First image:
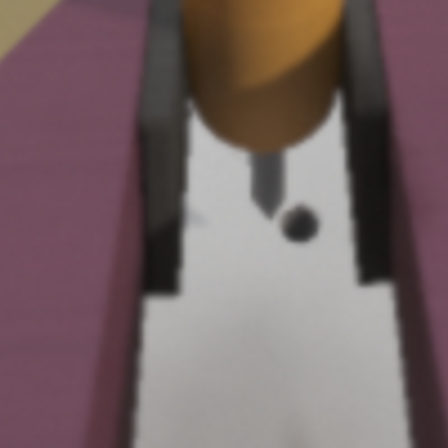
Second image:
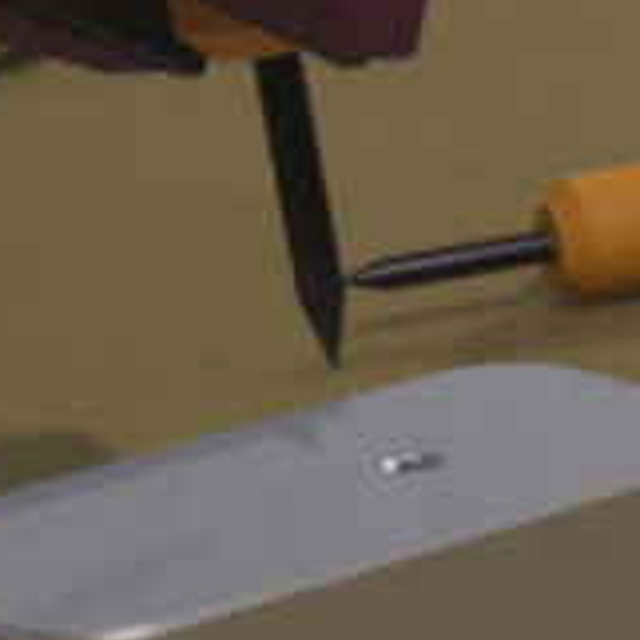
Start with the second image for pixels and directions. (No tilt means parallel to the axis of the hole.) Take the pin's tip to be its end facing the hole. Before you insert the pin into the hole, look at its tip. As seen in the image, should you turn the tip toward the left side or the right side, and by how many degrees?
The left side, 4 degrees

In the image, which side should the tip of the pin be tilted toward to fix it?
Left

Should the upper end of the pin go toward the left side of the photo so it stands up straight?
No

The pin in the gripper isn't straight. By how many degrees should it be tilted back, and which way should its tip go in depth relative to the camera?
3°, tip away from the camera

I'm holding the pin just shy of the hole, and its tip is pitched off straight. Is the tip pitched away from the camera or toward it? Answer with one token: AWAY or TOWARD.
TOWARD

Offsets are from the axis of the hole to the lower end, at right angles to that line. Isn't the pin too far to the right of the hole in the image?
No

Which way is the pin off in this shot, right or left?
It's off to the left.
